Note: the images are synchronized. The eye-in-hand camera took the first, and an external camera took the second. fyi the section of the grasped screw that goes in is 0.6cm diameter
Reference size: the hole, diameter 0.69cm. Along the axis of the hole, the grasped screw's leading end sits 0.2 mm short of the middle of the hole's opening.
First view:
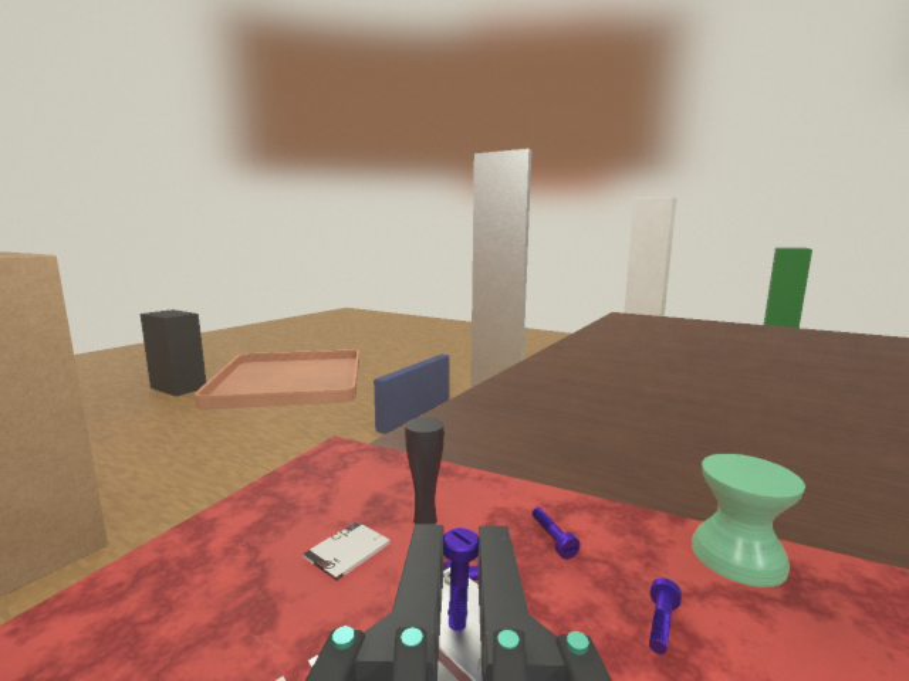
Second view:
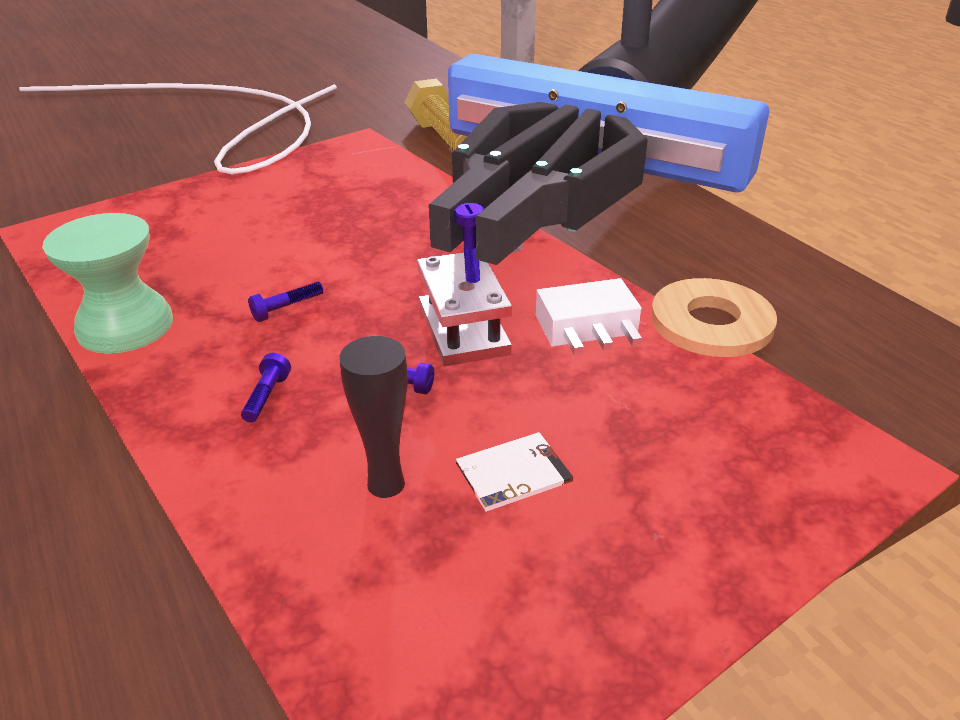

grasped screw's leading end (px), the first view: x=457, y=624
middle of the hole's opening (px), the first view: x=457, y=612
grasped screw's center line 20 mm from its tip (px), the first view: x=459, y=569
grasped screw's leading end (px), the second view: x=472, y=279
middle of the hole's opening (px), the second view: x=466, y=286
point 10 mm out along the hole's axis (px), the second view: x=466, y=264
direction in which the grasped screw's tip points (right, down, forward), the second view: [0.04, 0.79, 0.61]
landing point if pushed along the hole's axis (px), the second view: x=472, y=280
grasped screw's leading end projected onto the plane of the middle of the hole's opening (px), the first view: x=457, y=625

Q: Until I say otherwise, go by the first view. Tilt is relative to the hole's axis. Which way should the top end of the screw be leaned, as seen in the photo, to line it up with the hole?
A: Left

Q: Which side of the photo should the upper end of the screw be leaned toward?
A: The left.

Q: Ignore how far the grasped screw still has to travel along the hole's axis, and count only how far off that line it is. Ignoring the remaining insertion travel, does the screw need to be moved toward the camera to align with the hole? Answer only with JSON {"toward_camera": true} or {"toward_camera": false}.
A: {"toward_camera": false}

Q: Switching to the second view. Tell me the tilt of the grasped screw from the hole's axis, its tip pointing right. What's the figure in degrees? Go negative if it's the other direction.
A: +2

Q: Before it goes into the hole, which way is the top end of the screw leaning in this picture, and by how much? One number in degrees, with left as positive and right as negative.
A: 2°
